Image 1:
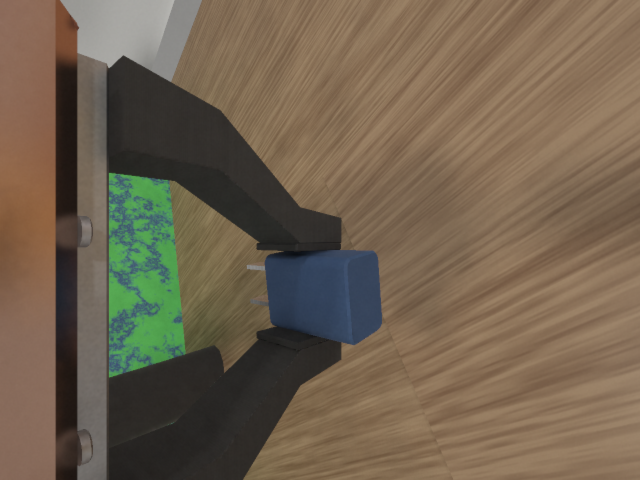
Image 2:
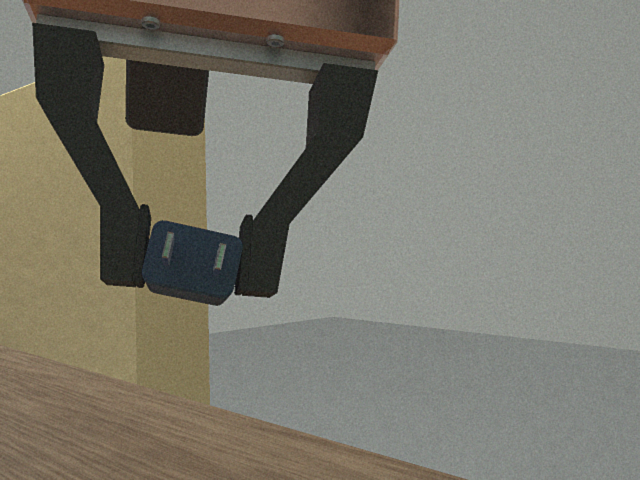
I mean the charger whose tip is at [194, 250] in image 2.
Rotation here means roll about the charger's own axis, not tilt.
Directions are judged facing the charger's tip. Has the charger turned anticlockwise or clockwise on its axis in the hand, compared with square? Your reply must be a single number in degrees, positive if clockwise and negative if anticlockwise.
7

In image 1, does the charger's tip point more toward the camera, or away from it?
Away

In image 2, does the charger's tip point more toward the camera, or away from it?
Toward

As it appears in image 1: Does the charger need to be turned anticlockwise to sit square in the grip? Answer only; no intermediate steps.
No

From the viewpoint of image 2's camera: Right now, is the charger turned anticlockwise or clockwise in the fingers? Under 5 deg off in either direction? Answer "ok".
Clockwise

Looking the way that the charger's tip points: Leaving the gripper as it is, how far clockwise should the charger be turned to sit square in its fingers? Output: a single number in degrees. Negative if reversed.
7
